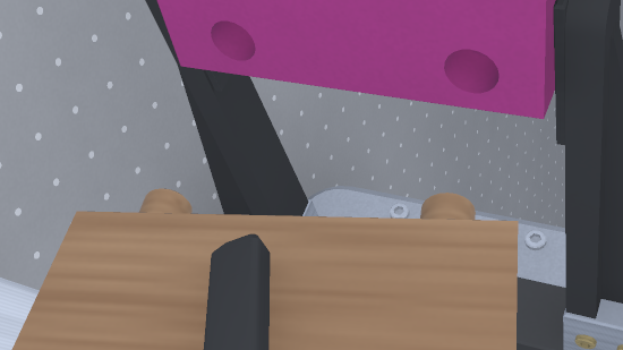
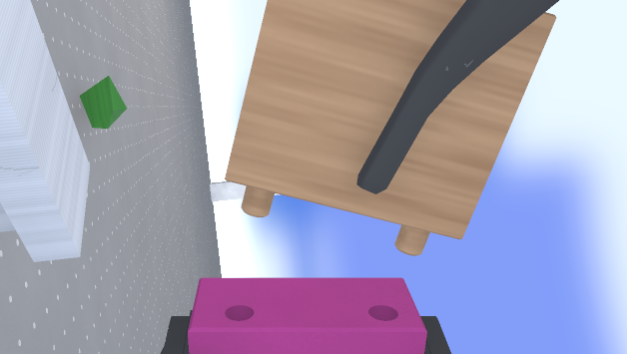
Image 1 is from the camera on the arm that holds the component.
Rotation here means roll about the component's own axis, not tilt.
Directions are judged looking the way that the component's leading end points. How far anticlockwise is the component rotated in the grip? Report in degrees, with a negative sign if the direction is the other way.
-17
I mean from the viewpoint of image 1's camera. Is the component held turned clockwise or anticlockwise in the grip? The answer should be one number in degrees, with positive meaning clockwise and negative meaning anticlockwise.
+17
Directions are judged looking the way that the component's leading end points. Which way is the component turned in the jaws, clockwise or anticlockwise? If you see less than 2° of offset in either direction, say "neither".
Clockwise
